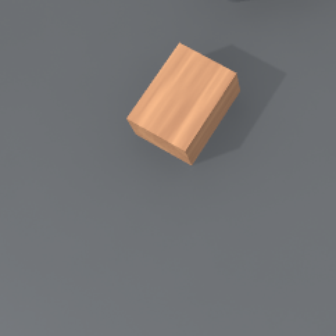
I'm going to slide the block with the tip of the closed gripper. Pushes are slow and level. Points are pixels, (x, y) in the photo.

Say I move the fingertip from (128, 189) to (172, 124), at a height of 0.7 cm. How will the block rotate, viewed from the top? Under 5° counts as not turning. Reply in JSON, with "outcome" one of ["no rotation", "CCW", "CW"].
{"outcome": "no rotation"}
